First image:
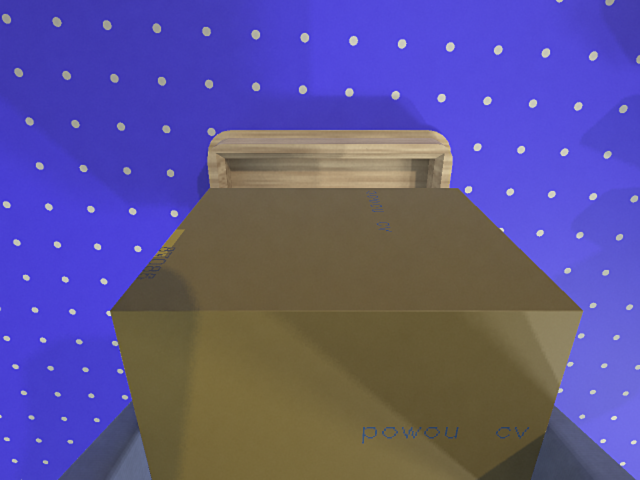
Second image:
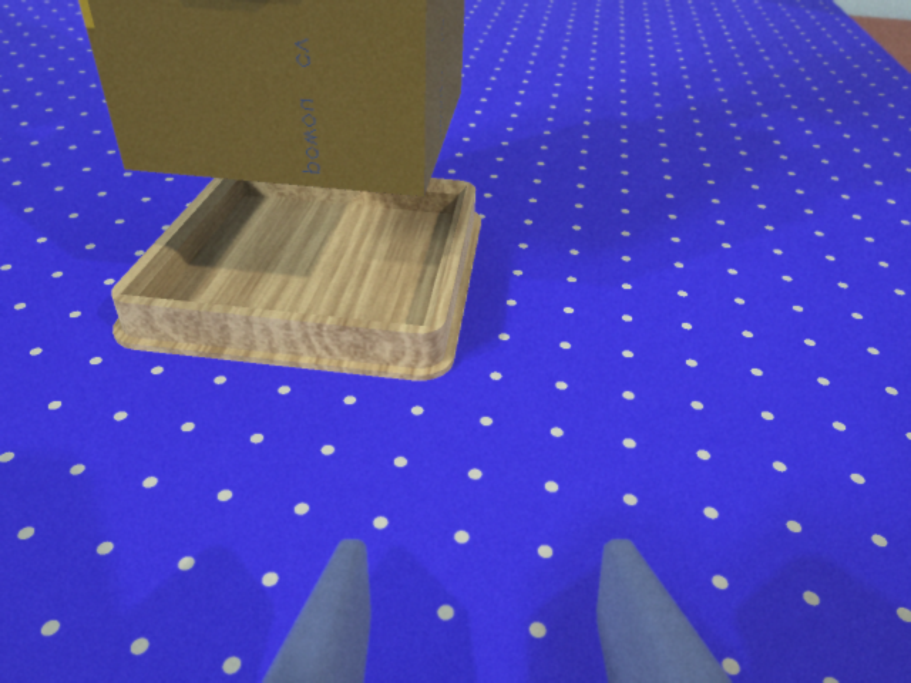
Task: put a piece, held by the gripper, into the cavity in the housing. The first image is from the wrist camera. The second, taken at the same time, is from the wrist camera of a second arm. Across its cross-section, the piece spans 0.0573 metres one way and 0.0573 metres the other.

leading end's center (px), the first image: (332, 294)
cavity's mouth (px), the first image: (329, 256)
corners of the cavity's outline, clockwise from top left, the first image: (223, 160), (436, 160), (416, 335), (240, 335)
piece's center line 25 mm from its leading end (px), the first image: (335, 357)
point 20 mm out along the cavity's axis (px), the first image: (330, 287)
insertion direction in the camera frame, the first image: [0.00, -0.42, 0.91]
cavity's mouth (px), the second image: (317, 232)
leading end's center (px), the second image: (315, 126)
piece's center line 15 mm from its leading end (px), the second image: (308, 54)
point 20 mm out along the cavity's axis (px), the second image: (309, 153)
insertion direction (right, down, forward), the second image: [-0.04, 0.79, 0.62]
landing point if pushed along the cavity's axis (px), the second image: (324, 233)
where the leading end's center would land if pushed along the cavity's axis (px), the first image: (329, 250)

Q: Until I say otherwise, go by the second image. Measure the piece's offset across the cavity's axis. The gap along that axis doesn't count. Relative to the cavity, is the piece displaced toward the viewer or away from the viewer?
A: Toward the viewer

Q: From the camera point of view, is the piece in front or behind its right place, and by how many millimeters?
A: In front, 0.9 mm

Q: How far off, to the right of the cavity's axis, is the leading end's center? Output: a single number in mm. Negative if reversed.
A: 1.8

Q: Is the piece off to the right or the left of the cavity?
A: It's off to the right.

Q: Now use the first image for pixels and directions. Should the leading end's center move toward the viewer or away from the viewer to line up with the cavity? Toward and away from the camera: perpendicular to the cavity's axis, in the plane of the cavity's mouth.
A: away

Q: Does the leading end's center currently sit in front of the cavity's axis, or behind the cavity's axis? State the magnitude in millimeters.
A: 1.9 mm in front
